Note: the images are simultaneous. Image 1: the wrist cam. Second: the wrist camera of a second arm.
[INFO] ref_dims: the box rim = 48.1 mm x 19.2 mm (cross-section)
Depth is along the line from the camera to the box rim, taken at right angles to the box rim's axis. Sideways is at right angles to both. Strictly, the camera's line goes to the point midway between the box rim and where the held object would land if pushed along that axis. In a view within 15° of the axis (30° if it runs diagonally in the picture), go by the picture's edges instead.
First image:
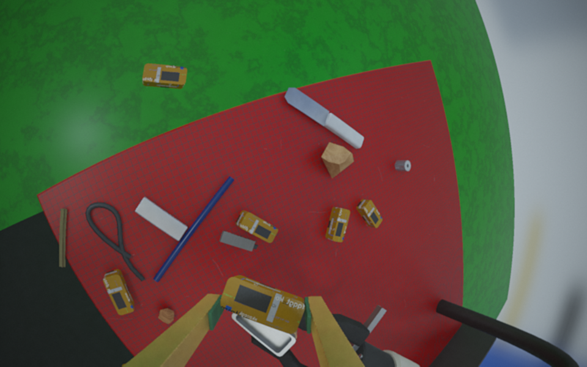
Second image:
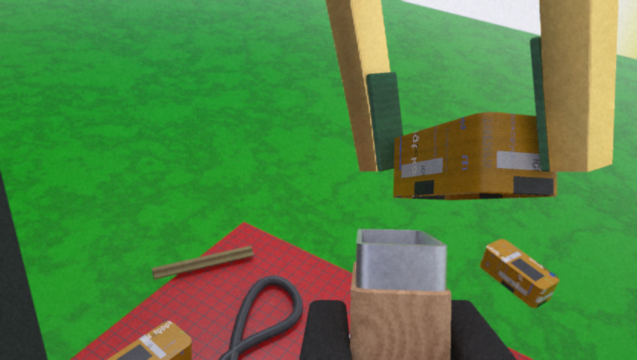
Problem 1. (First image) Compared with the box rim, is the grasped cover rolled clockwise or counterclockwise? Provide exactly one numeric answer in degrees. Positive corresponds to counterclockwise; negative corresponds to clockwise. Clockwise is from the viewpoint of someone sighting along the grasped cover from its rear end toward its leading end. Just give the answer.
+21.4

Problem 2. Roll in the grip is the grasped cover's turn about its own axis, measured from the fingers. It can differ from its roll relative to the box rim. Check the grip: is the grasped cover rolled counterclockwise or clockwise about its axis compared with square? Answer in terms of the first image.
clockwise

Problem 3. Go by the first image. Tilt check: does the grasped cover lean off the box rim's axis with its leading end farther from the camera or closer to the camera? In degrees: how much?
1.2 degrees farther

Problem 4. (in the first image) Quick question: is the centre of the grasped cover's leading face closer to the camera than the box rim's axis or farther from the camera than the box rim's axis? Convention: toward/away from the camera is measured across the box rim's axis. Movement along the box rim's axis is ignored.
closer

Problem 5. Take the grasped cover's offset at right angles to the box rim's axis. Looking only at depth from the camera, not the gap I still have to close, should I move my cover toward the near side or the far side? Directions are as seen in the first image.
Toward the far side.

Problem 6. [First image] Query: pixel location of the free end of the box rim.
[263, 329]

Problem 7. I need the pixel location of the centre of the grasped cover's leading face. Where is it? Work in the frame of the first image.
[265, 301]

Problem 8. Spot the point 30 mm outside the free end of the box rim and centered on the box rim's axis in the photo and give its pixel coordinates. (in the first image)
[258, 342]

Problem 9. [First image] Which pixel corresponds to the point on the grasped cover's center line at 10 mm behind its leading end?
[263, 303]

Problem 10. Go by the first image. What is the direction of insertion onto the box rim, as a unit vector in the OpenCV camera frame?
[0.02, 0.20, 0.98]

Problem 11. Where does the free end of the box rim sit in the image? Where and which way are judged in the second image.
[395, 236]

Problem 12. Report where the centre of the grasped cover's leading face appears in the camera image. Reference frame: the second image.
[464, 197]

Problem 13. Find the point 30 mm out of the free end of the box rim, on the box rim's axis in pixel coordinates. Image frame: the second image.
[397, 118]

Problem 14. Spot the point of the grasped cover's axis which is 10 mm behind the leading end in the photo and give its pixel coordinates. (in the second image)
[464, 161]

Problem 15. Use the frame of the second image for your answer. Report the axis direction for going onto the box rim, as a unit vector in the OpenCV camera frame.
[-0.02, 1.00, -0.02]

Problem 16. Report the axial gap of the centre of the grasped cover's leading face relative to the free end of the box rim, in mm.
10

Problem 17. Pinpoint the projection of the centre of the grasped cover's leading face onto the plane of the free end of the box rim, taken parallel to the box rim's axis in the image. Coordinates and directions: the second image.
[463, 234]

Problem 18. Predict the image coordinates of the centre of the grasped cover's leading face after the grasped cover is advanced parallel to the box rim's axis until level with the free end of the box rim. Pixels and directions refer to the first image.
[267, 298]

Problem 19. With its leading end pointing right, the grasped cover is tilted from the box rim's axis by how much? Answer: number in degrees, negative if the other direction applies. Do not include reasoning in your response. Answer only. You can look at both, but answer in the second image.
-0.1
